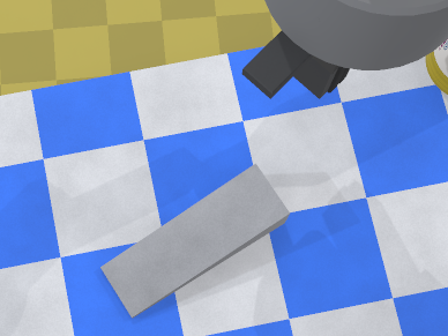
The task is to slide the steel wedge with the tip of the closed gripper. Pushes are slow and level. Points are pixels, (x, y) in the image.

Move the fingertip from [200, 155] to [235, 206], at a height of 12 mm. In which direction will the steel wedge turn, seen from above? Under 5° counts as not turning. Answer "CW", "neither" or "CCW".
CW
